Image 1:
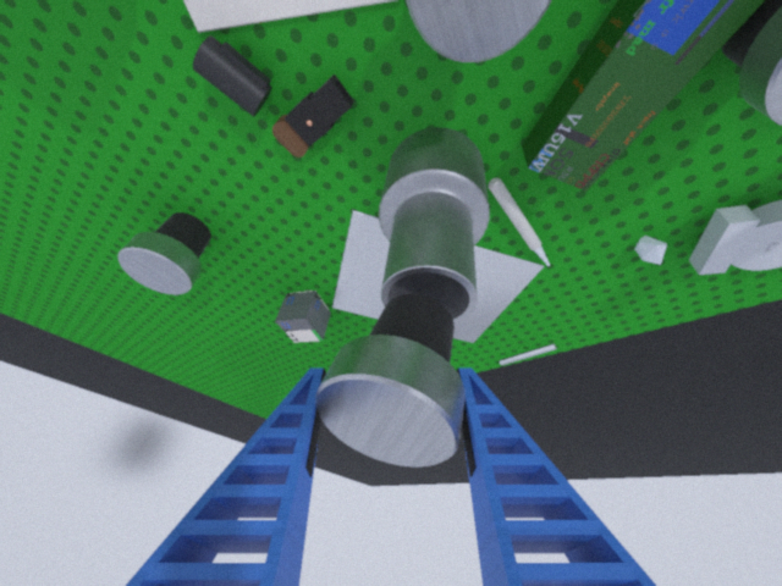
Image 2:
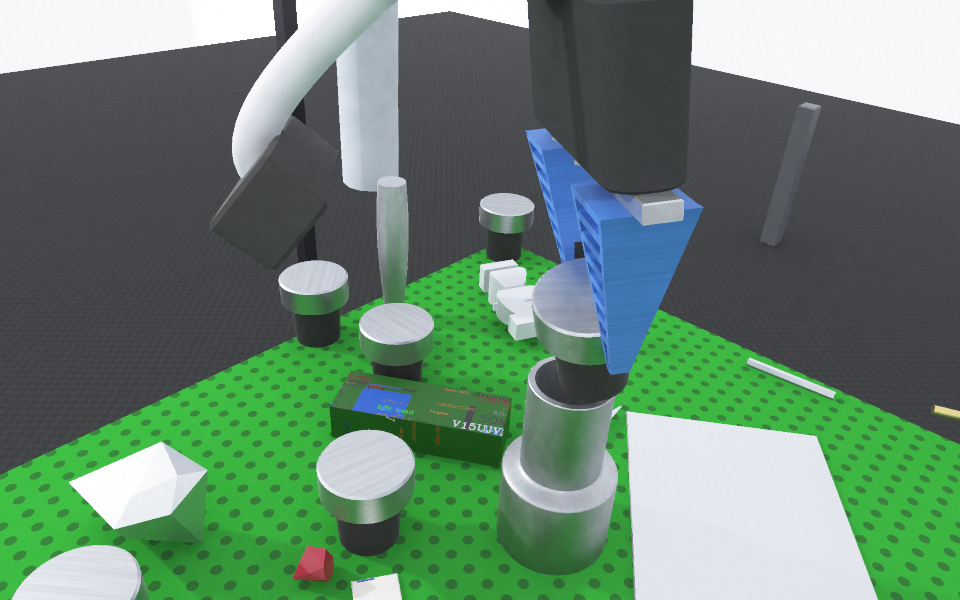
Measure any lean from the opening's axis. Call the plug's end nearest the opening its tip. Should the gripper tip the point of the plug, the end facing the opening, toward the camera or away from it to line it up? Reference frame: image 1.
Toward the camera

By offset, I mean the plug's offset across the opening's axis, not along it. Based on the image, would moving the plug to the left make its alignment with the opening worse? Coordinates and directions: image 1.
Yes

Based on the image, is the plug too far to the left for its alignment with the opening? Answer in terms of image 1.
Yes

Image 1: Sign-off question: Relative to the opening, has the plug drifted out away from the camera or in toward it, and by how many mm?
Out away from the camera, 7.5 mm

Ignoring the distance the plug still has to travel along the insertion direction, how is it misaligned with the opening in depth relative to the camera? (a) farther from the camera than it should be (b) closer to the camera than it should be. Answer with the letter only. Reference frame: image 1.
a

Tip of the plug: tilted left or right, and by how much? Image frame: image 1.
Right by 9°

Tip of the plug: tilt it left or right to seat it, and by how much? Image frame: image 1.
Left by 9°
